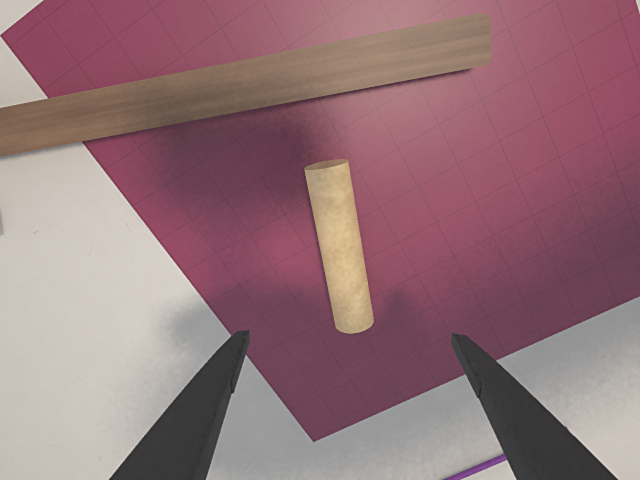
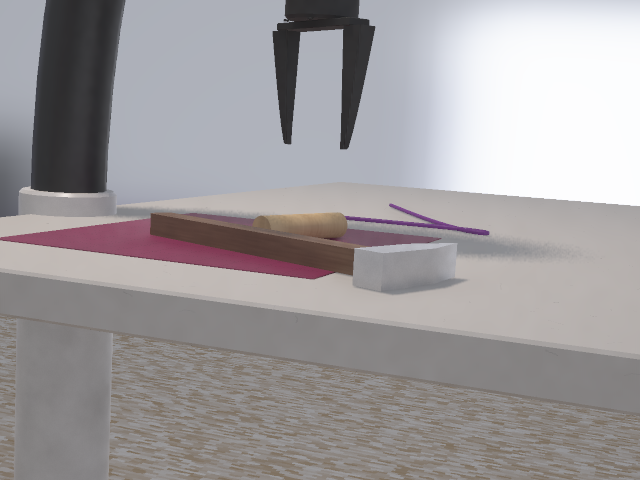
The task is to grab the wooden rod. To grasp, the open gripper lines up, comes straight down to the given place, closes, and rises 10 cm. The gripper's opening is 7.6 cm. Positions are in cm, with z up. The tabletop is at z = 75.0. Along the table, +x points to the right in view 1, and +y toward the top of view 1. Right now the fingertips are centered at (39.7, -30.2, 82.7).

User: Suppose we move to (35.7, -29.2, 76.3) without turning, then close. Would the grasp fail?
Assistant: Yes

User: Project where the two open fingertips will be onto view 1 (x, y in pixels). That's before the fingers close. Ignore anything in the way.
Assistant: (193, 247) and (340, 249)

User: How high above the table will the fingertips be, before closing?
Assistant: 1.3 cm

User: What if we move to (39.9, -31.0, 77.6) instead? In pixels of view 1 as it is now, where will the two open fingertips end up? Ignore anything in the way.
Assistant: (272, 291) and (424, 294)

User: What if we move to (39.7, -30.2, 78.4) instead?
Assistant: (266, 284) and (425, 287)
